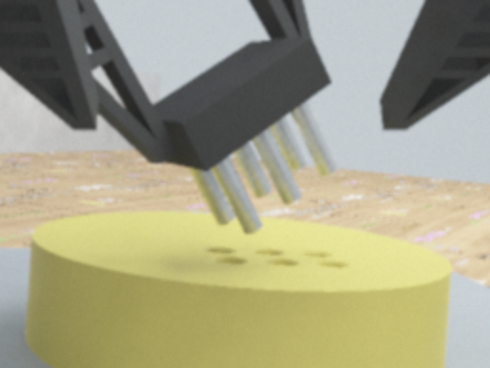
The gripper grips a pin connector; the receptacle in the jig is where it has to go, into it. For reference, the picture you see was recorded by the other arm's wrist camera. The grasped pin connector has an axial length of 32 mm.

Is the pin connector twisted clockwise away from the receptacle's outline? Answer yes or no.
No
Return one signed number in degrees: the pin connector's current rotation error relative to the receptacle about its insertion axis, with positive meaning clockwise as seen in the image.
-19
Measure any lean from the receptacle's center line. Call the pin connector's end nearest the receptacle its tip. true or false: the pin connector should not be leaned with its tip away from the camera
true
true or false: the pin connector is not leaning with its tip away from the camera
false
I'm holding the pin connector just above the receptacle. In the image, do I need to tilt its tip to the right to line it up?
No
